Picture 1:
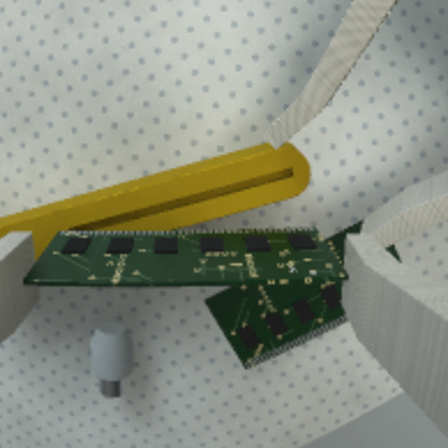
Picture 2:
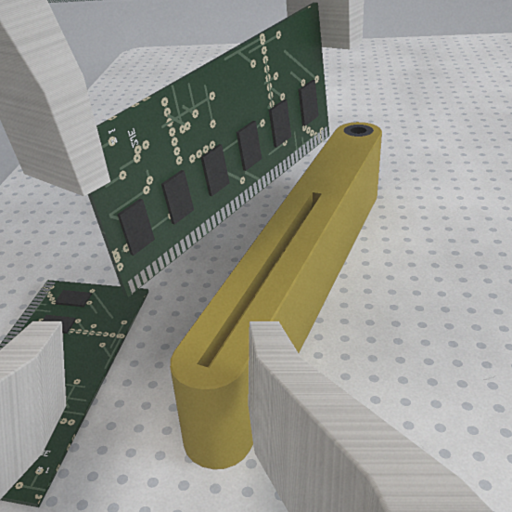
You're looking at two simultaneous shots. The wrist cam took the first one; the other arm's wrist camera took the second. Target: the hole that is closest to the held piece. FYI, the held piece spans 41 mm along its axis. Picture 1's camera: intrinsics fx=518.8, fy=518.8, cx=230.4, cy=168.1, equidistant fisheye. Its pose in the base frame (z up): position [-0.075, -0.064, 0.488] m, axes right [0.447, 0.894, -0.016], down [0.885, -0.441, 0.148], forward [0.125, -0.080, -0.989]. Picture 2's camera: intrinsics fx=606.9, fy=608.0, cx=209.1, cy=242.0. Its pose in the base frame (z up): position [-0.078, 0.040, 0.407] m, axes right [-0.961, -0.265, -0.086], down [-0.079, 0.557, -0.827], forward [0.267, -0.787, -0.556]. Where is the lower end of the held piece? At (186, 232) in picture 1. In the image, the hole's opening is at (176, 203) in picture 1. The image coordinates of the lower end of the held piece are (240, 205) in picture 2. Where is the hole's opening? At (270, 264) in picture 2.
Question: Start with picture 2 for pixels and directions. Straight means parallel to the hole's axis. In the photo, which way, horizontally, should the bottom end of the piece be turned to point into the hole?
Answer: Left
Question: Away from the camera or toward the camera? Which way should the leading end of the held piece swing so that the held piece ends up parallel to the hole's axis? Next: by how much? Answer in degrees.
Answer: toward, 1°
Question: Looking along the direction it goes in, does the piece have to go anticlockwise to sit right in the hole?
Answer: Yes
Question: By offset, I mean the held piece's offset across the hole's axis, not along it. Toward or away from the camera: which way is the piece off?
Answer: Toward the camera
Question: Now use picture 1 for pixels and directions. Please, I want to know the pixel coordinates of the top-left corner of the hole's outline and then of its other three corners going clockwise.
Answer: (68, 228), (290, 167), (292, 176), (71, 236)
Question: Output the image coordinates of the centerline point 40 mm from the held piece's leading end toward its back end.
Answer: (185, 282)
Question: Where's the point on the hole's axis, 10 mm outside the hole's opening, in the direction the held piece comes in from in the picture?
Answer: (173, 209)
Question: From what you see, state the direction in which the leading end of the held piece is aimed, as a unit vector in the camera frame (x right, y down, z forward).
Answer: [-0.07, -0.21, 0.97]
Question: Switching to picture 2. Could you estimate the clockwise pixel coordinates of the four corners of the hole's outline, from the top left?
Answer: (312, 192), (321, 194), (210, 366), (197, 363)
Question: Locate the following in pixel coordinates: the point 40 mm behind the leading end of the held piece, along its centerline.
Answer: (214, 66)
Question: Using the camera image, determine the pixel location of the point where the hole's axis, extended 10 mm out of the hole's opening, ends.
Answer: (269, 236)
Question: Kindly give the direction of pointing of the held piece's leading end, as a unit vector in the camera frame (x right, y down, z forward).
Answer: [0.19, 0.80, 0.56]
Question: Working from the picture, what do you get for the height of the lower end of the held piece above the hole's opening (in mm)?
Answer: 22 mm
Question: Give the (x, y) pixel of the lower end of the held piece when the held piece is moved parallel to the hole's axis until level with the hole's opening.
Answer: (245, 267)
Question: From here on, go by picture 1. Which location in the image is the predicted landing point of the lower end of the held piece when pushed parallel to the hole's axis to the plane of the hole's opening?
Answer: (192, 216)
